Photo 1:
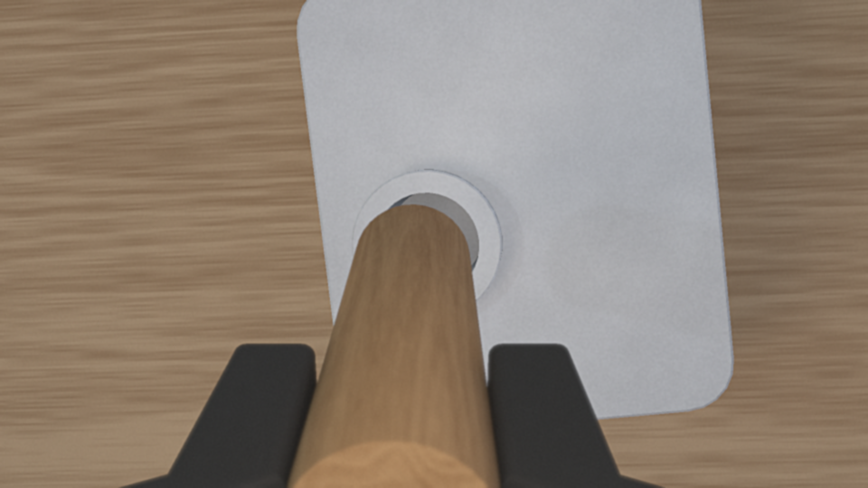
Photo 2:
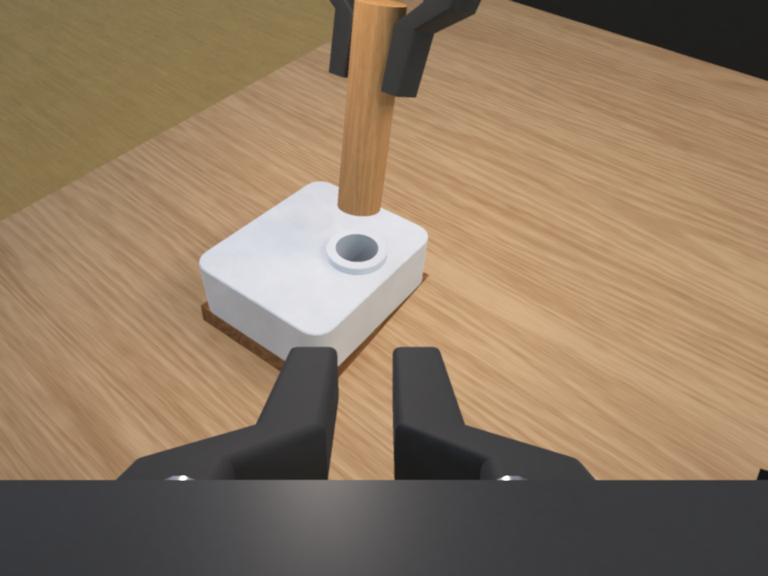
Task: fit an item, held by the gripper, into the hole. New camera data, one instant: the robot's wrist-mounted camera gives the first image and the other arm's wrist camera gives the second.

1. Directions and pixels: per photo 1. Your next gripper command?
Tilt the item's back end 5 deg left and 11 deg up in the image, pivoting on its leading end. Then guide it straight in.
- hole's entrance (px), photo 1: (426,245)
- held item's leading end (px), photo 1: (412,260)
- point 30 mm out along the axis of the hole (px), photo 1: (411,261)
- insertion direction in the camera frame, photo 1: [0.08, -0.09, 0.99]
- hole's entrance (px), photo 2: (357,247)
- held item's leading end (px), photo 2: (358,206)
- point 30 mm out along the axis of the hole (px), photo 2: (358,200)
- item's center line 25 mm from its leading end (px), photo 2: (364,157)
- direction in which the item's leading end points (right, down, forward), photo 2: [-0.12, 0.83, 0.55]
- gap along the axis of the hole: 26 mm
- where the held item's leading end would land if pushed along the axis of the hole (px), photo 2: (357,247)
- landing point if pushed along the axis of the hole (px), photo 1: (425,247)
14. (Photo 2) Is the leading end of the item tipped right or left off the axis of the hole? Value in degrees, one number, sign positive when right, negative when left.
-4
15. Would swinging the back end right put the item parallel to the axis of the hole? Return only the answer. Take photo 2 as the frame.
no
